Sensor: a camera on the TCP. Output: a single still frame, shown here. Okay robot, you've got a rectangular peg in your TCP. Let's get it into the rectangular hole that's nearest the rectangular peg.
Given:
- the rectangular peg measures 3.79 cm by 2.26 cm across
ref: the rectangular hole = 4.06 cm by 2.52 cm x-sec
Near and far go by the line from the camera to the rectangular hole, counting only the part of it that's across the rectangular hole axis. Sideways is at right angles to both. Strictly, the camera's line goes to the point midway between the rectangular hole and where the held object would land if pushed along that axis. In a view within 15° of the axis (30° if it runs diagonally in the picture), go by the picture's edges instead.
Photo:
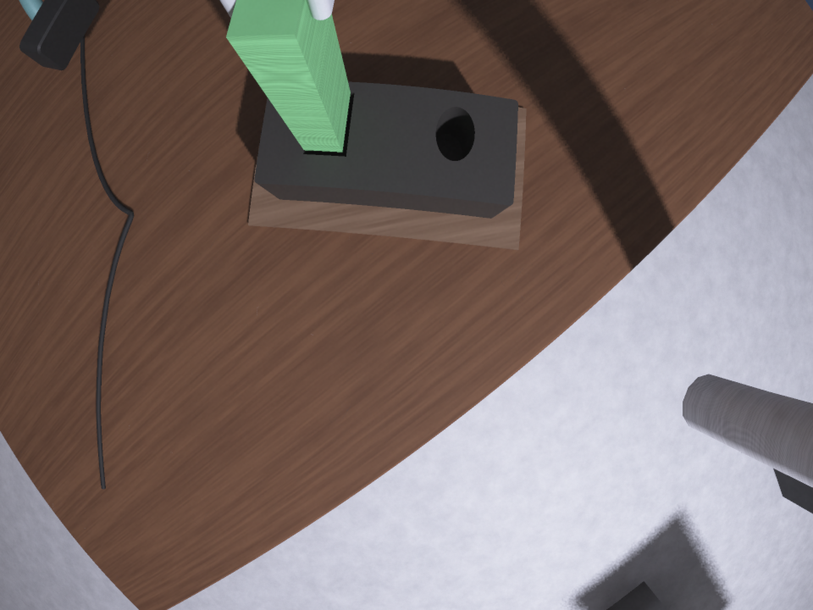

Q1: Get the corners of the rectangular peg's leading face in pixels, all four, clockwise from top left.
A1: [313, 91], [350, 92], [342, 152], [303, 150]
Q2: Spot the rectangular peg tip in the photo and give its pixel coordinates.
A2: [327, 120]
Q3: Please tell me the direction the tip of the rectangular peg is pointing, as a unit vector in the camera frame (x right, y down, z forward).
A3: [-0.01, -0.04, 1.00]
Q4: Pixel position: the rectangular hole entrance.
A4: [328, 122]
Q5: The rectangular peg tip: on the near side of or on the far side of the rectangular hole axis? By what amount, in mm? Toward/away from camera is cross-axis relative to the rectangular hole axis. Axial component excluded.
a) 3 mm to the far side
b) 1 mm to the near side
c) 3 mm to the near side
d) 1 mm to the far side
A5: d
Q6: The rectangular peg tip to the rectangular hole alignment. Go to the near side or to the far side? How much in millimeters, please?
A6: 1 mm to the near side
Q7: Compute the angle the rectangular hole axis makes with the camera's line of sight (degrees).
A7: 23
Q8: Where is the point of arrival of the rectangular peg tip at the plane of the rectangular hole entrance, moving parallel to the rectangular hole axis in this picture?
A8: [327, 121]
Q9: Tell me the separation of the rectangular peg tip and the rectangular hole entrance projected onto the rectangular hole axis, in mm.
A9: 2
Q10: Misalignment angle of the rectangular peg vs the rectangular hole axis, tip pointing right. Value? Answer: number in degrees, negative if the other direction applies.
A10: 0
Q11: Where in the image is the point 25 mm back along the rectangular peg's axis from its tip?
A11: [320, 103]
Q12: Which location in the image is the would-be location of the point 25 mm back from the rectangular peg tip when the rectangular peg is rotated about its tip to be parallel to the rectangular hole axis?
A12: [320, 104]
